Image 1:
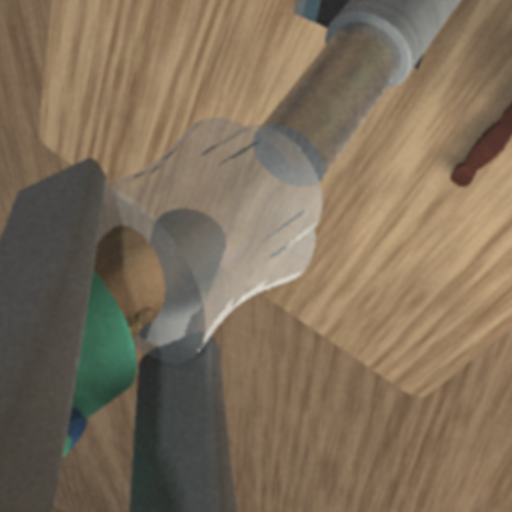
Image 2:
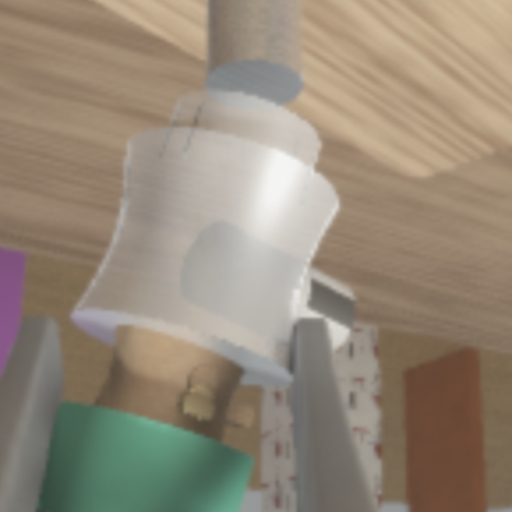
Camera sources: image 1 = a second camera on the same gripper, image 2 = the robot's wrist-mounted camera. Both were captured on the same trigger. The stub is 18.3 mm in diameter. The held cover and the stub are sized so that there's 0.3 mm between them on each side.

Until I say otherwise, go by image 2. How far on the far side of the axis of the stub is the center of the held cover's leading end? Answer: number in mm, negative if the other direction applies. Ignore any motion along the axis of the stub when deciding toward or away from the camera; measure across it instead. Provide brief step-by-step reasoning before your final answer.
Image 2: leading end at [247, 125], stub at [254, 85]
Image 1: leading end at [273, 181], stub at [287, 156]
Let g be the gap along the axis, d the offset away from image 2's camera, and s the offset to the right in image 2
s ≈ -1.2 mm
In image 2 it looks 7.2 mm out along the axis: 0.85 g + 0.52 d = 7.2
In image 1 it looks 0.7 mm across the axis (right is positive): -0.6 d + 0.8 s = 0.7
Solving: g = 10.2 mm, d = -2.8 mm
Answer: -2.8
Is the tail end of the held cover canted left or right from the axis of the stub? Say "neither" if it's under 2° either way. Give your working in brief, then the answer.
Leading end at [247, 125]
50 mm back along its center line: [168, 393]
If it were straight, that would be at [245, 398]
The difference has a component of 77.8 px left
At about 6.1 px/mm, that's 77.8 / 6.1 = 12.8 mm
Its tail end leans asin(12.8 / 50) = 15° that way, so its leading end points right
Answer: left
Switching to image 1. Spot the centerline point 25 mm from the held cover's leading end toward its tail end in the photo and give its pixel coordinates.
[194, 233]
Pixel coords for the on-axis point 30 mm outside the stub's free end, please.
[219, 247]
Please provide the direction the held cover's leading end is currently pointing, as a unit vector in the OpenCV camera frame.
[0.71, -0.43, 0.55]
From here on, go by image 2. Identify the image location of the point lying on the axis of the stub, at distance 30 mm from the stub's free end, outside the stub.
[253, 234]
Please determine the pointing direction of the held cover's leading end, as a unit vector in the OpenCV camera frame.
[0.27, -0.92, 0.28]
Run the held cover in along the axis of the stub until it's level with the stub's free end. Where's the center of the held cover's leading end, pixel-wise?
[247, 78]
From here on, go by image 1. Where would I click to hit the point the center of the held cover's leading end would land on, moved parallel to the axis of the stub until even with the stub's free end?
[295, 152]
